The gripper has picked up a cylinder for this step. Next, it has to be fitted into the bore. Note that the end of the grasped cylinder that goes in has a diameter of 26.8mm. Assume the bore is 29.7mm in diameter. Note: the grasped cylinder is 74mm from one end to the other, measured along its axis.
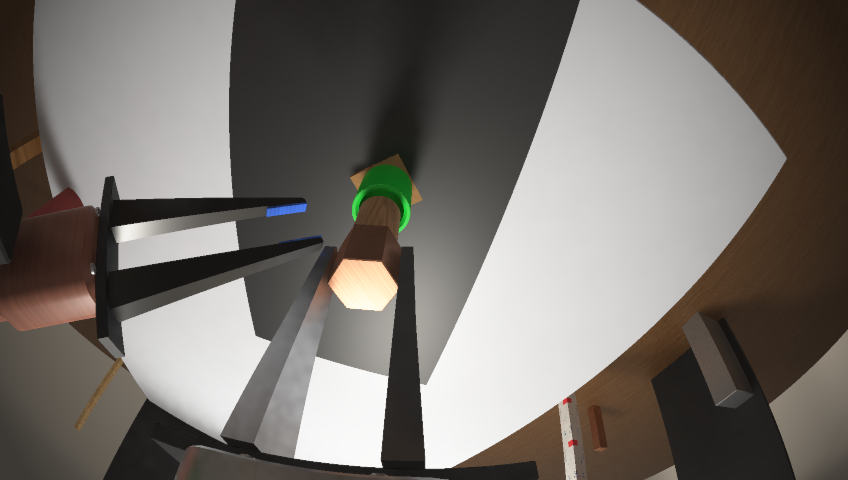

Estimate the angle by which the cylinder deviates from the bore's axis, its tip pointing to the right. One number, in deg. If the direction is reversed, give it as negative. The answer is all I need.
0
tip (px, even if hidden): [379, 213]
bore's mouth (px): [380, 211]
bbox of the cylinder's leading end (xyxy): [362, 197, 397, 229]
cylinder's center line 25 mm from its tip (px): [375, 233]
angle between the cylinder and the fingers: 0°
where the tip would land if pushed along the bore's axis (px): [380, 212]
